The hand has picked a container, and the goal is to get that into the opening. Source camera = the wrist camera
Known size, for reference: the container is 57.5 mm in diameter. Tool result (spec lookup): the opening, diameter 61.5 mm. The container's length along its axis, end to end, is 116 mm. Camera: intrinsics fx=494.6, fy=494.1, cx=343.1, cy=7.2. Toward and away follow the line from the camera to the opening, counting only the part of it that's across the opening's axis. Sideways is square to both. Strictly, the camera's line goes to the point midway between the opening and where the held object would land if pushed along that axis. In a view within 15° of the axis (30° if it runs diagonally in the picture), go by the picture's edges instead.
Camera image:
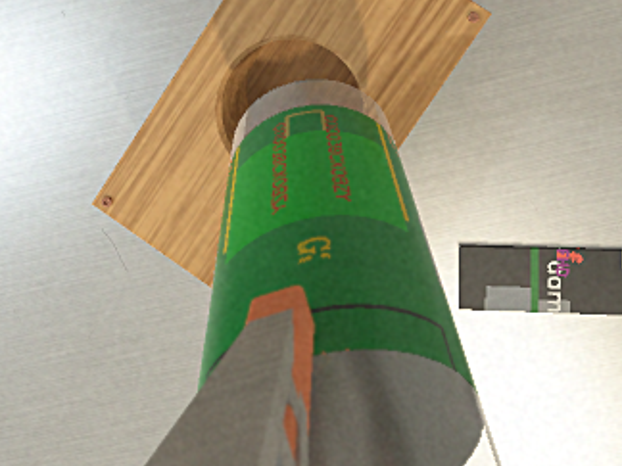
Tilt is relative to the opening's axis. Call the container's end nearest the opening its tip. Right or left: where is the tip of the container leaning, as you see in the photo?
left
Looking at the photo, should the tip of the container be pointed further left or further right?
It should be pointed further right.
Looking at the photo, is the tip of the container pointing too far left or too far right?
It's pointing too far left.
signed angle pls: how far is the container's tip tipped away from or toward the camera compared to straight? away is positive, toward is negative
-14°
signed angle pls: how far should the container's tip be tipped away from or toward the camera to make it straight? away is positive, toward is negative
+14°
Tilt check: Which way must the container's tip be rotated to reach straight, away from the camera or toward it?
The tip must be rotated 14° away from the camera.
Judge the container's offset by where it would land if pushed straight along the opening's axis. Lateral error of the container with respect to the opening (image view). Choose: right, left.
Right
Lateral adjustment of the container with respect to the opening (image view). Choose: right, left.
Left
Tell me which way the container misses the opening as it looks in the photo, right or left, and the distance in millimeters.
Right, 13.8 millimeters
